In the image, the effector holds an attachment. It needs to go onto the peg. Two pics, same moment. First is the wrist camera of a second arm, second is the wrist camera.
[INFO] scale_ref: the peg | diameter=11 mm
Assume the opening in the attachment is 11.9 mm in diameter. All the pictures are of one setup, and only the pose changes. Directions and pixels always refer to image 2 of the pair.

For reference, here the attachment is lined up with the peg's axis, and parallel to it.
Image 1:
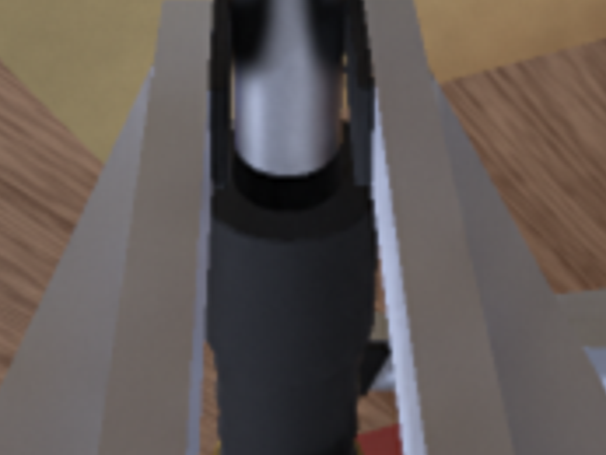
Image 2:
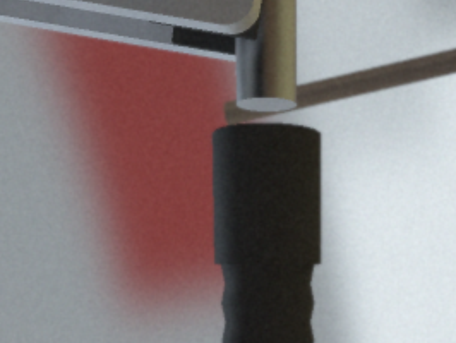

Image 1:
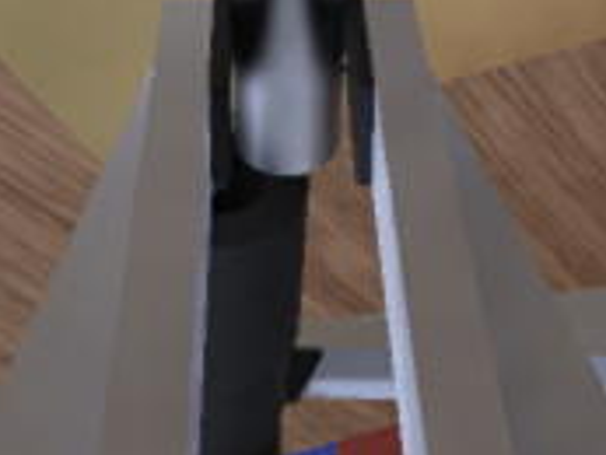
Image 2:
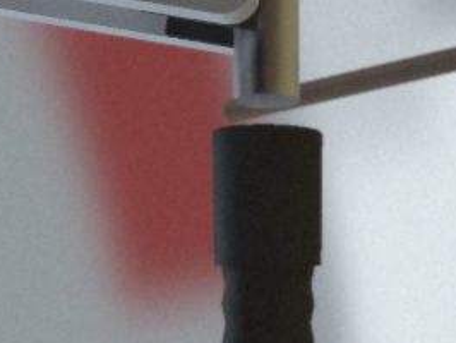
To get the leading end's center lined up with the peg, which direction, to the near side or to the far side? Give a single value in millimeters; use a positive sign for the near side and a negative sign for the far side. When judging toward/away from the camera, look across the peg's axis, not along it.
+7.9

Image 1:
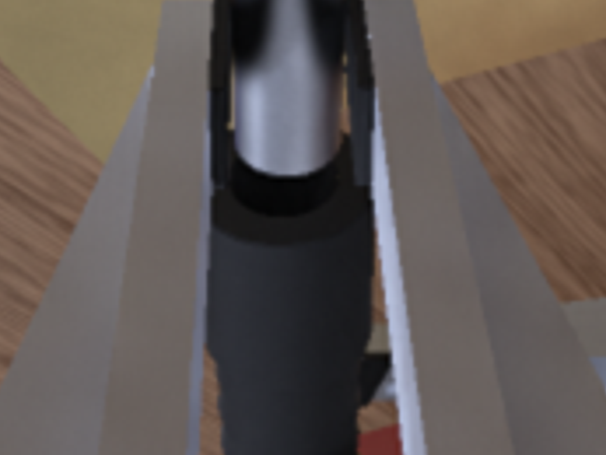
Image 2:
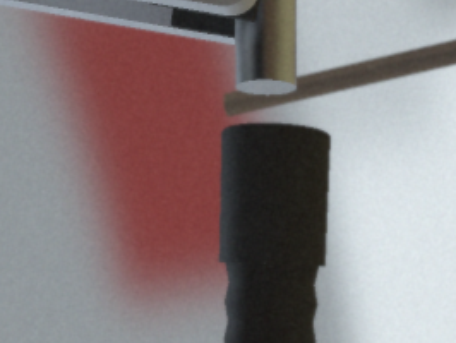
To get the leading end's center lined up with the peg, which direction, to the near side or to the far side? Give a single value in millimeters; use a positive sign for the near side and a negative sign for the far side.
+0.1

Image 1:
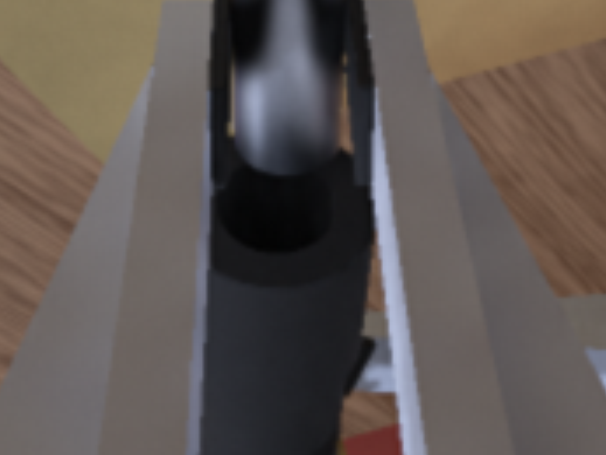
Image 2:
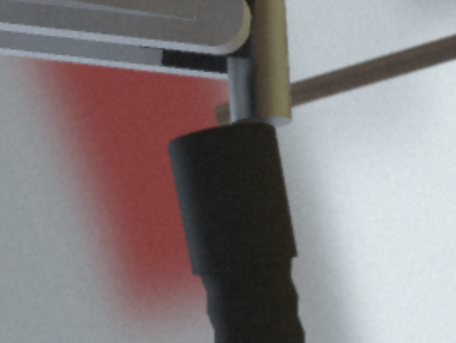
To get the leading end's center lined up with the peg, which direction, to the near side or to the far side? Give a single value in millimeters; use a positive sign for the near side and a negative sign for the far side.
+3.0

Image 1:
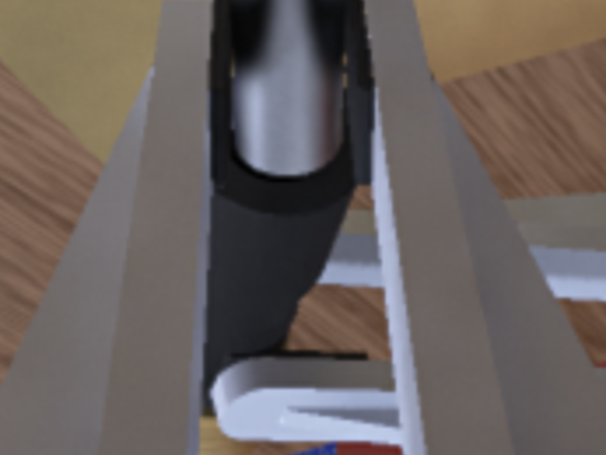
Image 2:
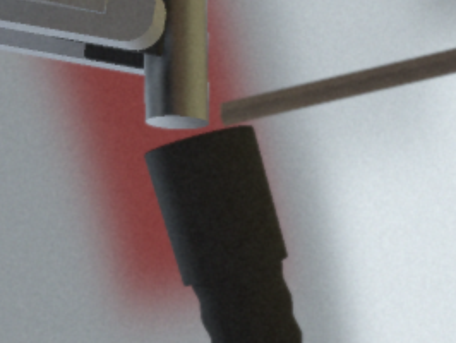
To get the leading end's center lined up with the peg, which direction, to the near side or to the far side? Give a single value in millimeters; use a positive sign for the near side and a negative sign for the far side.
+0.1

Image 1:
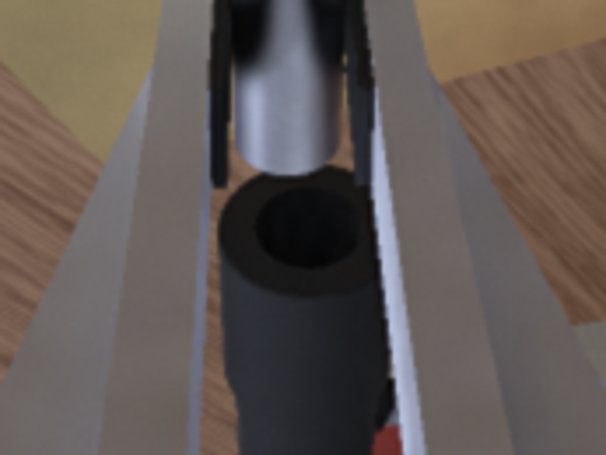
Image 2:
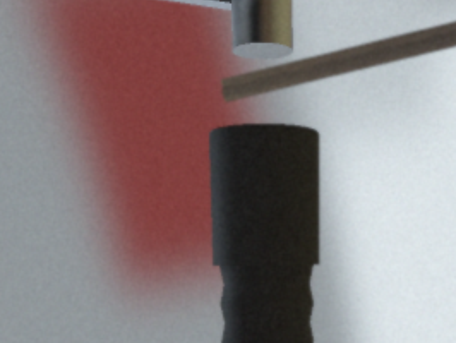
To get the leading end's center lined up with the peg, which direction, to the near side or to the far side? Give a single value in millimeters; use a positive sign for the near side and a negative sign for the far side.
-2.4
